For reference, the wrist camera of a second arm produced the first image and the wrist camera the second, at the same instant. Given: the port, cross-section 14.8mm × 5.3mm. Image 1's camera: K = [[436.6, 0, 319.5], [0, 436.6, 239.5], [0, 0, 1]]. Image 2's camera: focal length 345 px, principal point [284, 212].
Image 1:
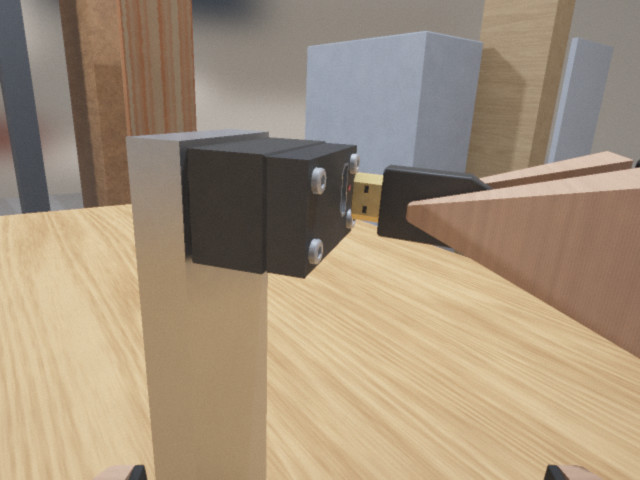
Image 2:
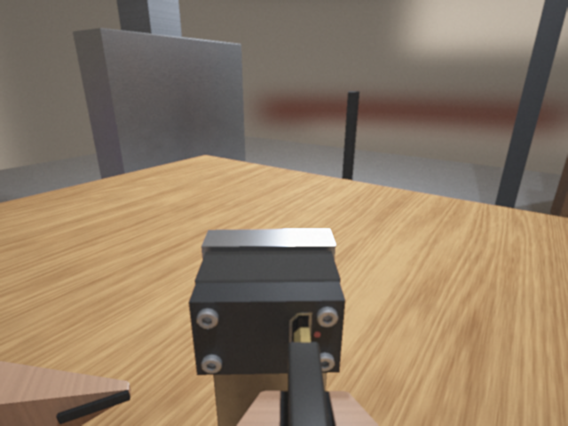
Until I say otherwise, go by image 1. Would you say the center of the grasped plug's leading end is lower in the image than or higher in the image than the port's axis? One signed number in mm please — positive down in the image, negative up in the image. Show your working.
Tip at [353, 196], port at [344, 190]
Gap along the axis ≈ 3.1 mm
Pushed straight in, it lands at [343, 195]
Its miss has a component of 4.8 px down in the image
Scale that way ≈ 3.29 px/mm
Offset = 4.8 / 3.29 = 1.5 mm
Answer: 1.5
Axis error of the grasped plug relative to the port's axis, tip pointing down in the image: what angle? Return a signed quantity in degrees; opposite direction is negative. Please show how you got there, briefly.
Tip at [353, 196]
10 mm back along its center line: [386, 200]
If it were straight, that would be at [386, 199]
The difference has a component of 1.1 px down in the image
At about 3.38 px/mm, that's 1.1 / 3.38 = 0.3 mm
Its rear end leans asin(0.3 / 10) = 2° that way, so its tip points up in the image
Answer: -2
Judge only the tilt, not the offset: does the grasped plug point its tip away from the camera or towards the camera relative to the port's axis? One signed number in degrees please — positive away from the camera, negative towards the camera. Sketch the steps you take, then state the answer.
If it were straight, the grasped plug would be seen about 77° from end-on
It's seen about 76° from end-on
Its rear end leans 77 - 76 = 1° towards the camera, so its tip points away from the camera
Answer: 1
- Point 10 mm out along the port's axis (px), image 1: [376, 193]
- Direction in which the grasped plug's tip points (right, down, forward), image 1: [-0.94, -0.16, 0.30]
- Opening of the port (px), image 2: [300, 334]
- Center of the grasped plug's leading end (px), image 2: [301, 345]
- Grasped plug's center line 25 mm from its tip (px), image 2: [305, 421]
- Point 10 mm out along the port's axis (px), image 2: [302, 358]
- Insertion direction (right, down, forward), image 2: [-0.03, -0.37, 0.93]
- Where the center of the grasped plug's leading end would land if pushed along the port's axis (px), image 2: [300, 338]
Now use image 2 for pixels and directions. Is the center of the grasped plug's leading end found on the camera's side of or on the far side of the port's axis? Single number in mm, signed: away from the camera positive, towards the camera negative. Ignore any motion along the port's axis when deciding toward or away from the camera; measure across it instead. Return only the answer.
1.5
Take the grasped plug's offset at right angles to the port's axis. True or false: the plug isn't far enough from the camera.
False
